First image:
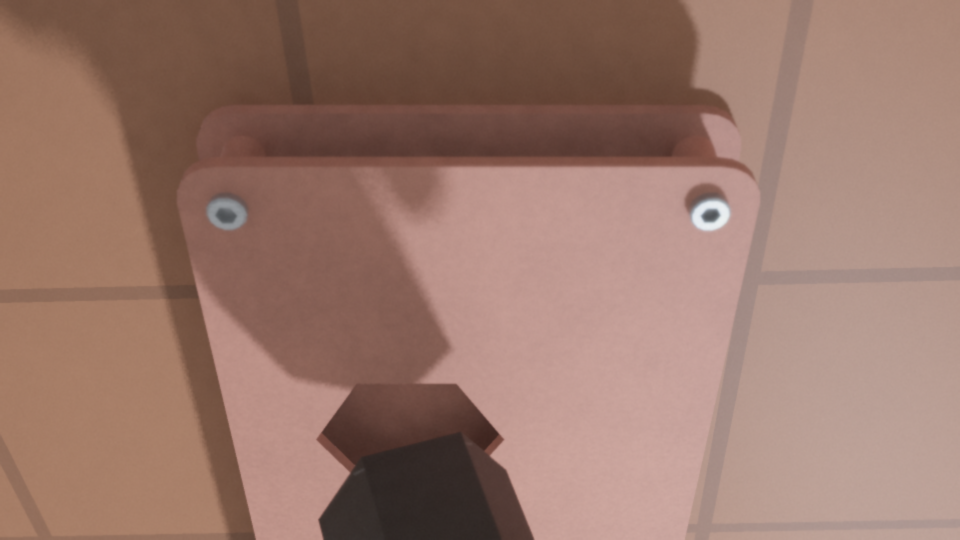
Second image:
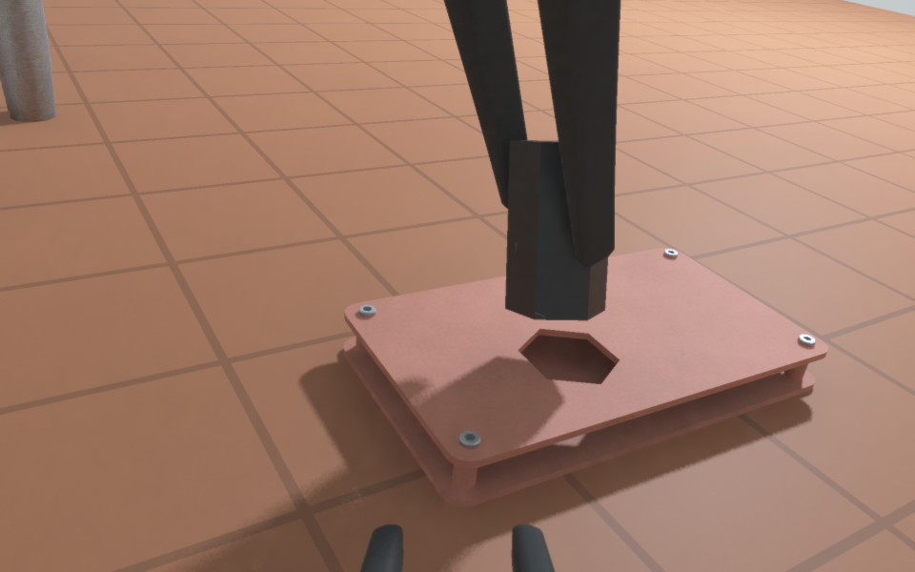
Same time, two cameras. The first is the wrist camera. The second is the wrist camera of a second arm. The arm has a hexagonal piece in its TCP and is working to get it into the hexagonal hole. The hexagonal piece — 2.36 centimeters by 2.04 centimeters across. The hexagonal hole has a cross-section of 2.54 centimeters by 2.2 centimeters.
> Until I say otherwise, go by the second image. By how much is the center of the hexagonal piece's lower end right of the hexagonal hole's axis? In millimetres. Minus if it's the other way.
-5.4

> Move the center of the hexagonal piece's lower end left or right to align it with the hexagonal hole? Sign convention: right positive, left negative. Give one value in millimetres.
+5.4

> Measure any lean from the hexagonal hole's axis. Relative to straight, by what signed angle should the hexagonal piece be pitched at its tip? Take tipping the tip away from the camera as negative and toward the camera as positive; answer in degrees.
-16.3°

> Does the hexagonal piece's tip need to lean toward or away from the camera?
It needs to lean away from the camera.

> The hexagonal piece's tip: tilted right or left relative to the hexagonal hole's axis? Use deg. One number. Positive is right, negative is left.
+8.6

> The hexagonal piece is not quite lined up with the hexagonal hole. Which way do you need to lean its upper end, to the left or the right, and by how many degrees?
To the right, 8.6°

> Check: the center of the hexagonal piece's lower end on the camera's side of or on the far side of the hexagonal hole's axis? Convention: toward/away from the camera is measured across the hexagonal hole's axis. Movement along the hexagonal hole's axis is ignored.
Camera's side

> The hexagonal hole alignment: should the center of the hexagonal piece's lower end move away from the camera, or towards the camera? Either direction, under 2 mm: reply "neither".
Away

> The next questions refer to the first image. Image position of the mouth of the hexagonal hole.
(410, 439)

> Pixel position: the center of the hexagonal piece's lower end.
(414, 494)

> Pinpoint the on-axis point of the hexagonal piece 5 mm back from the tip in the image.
(425, 528)

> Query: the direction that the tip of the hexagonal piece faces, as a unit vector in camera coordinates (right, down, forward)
[-0.31, -0.68, 0.67]

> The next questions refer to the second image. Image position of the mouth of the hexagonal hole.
(569, 355)

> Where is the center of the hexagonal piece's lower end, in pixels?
(555, 309)

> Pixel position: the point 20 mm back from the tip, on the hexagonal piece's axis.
(558, 224)

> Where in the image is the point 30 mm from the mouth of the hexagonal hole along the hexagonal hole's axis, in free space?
(592, 246)

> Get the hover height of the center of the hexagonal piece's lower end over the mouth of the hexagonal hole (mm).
13.6

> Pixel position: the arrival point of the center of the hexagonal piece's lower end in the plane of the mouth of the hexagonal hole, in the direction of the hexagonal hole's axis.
(545, 357)

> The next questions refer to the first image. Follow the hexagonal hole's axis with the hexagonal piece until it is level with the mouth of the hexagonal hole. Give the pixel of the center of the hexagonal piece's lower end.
(418, 409)
